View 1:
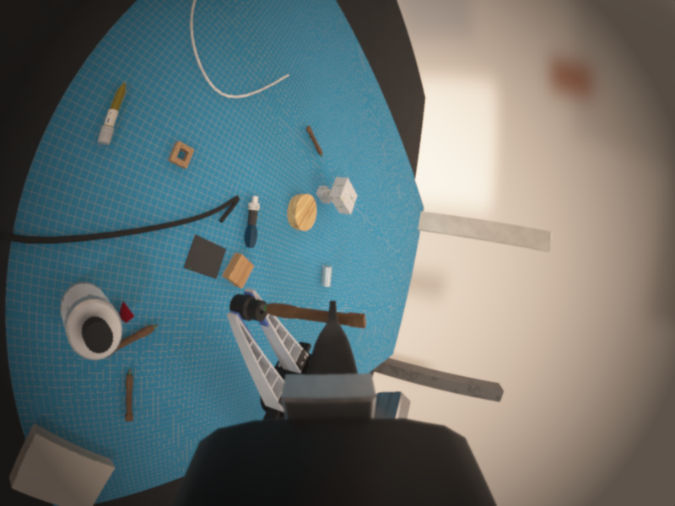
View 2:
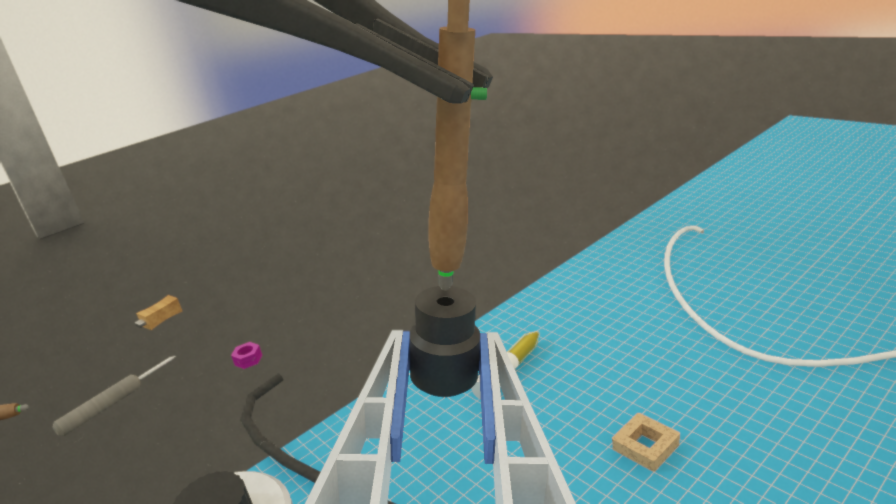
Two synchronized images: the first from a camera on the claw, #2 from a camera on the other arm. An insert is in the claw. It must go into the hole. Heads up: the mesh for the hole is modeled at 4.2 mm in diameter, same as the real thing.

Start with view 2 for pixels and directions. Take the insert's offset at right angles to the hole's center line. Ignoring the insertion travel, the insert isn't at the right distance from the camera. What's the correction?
Bring it closer to the camera.
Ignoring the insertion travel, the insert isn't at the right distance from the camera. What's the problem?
It's too far from the camera.
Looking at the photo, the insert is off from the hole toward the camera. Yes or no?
No
